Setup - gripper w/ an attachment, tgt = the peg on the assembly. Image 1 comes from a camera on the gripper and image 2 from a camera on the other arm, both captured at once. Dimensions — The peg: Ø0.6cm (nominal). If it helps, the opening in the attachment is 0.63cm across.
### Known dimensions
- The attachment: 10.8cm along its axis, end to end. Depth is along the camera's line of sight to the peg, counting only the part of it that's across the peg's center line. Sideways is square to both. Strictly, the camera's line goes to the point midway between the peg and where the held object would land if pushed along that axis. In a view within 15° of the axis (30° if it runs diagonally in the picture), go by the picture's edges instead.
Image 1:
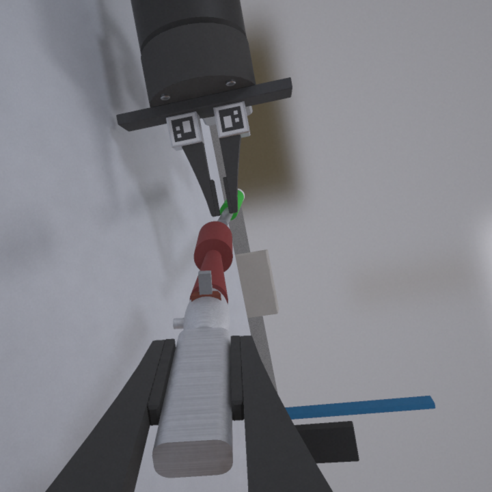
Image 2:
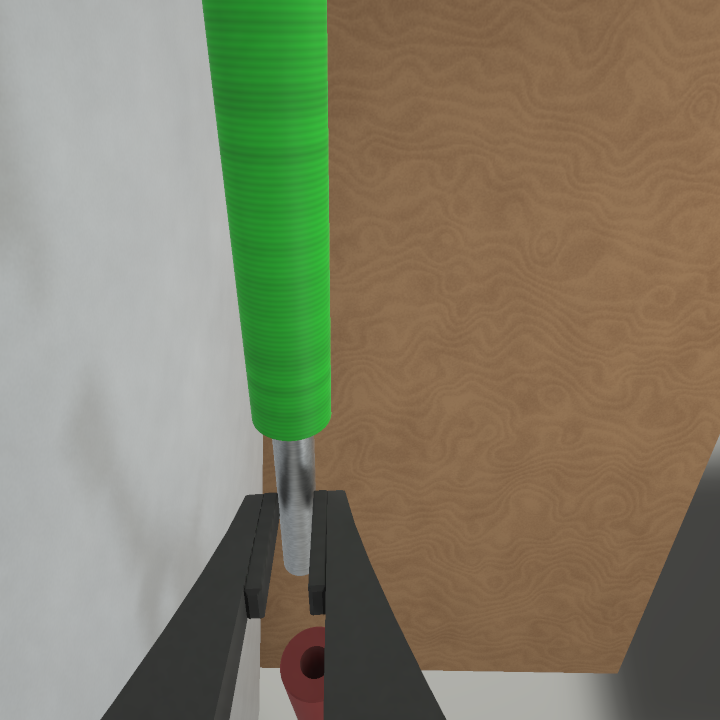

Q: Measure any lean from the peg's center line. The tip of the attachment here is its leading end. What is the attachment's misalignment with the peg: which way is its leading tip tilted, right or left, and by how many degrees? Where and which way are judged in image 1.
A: Left, 7 degrees
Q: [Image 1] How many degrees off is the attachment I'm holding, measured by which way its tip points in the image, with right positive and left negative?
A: -7°
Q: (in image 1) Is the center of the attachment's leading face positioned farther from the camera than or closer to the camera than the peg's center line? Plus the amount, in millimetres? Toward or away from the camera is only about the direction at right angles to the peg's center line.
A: 2 mm closer
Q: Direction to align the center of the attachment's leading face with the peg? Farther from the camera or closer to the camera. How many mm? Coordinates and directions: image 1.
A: 2 mm farther
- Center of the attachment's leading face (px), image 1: (215, 237)
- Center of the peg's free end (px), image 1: (221, 224)
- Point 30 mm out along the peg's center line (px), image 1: (212, 240)
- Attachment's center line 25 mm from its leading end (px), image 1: (213, 258)
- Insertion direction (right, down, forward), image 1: [0.06, -0.29, 0.95]
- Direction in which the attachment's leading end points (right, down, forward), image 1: [-0.05, -0.34, 0.94]
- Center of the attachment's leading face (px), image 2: (315, 662)
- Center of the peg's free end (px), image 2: (301, 560)
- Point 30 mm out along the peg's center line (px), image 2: (307, 650)
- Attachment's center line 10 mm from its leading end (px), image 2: (321, 682)
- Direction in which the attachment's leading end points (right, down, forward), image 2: [-0.07, -0.78, -0.62]
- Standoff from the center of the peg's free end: 31 mm
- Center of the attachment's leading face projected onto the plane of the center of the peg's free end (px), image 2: (310, 569)
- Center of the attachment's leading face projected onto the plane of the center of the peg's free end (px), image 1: (224, 220)
